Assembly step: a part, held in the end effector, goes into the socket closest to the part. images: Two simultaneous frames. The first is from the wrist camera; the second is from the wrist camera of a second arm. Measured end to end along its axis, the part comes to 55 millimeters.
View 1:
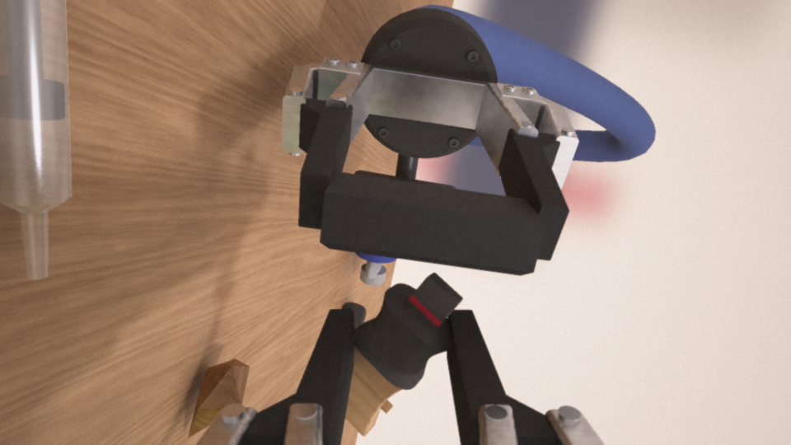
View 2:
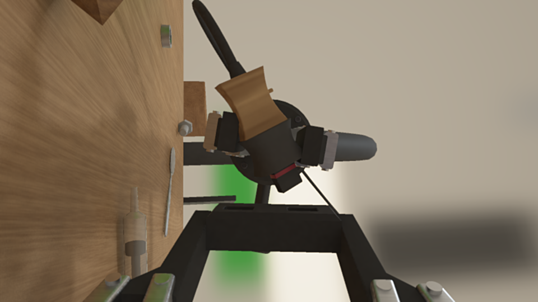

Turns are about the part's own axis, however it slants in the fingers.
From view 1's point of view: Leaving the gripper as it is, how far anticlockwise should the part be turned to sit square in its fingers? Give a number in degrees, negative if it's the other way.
29
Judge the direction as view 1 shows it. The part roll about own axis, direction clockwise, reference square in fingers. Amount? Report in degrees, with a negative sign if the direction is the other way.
29
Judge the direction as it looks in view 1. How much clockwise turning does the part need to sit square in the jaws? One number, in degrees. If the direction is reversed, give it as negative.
-29
